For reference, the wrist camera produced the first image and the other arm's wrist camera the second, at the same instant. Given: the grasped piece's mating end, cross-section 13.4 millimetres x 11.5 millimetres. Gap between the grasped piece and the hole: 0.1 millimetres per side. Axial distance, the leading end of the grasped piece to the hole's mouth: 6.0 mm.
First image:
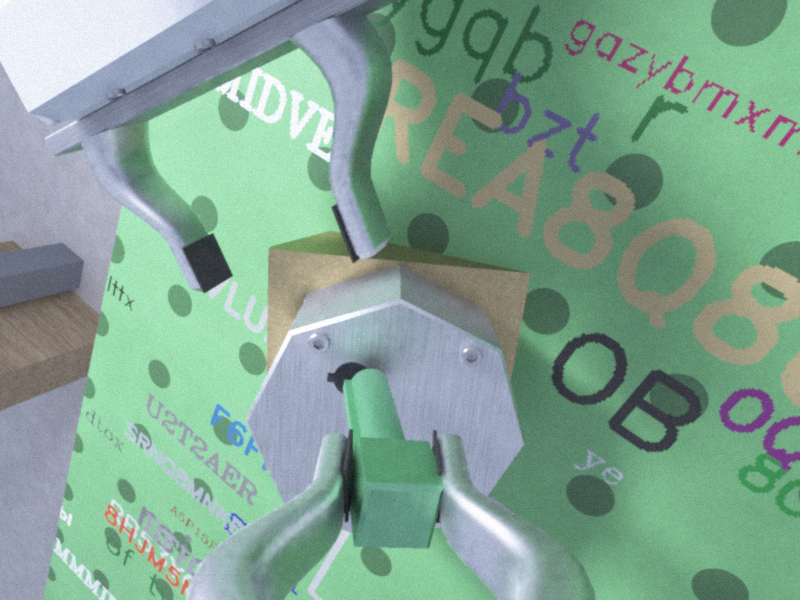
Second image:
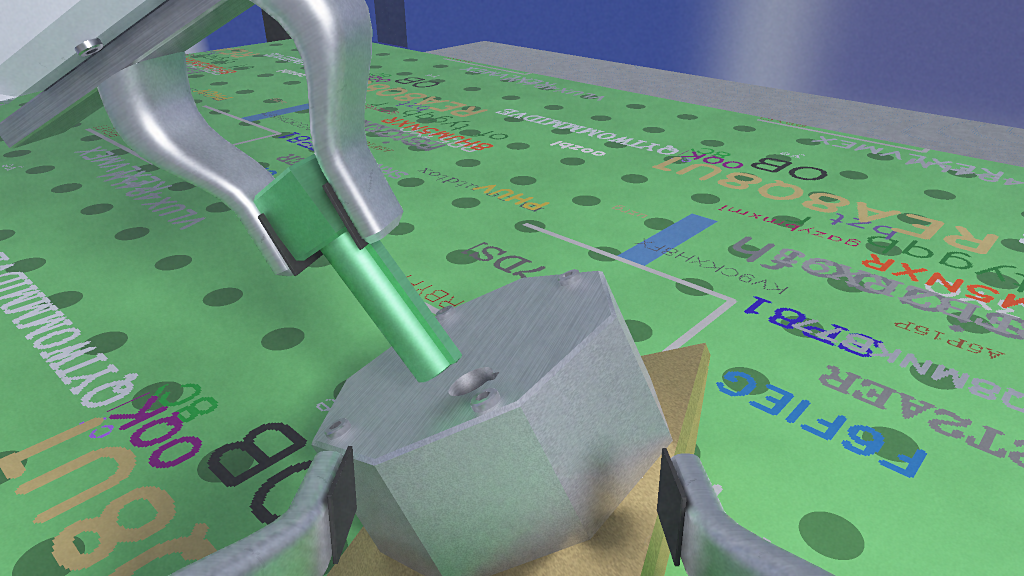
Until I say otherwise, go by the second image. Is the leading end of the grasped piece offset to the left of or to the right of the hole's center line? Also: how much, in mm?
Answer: 5 mm left

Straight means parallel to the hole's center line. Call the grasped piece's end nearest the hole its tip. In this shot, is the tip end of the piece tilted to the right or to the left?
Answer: It's tilted to the right.

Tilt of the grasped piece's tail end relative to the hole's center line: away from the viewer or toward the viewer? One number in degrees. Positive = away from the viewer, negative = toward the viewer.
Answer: 6

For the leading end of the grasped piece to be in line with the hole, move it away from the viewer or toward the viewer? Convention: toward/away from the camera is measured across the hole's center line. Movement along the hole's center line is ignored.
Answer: toward

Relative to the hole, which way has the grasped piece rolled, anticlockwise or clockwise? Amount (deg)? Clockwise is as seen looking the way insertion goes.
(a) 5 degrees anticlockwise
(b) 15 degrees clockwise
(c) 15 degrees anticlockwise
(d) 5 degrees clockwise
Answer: d

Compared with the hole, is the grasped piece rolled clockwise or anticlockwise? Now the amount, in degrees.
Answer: 5 degrees clockwise
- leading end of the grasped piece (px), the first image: (369, 385)
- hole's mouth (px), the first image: (352, 379)
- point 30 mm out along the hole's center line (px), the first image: (343, 434)
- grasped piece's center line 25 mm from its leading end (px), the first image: (380, 433)
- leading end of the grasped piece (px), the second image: (438, 368)
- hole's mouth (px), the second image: (470, 381)
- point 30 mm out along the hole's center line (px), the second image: (411, 272)
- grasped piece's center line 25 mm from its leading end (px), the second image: (376, 282)
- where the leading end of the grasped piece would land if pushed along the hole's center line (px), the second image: (450, 388)
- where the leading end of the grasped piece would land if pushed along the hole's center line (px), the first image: (370, 376)
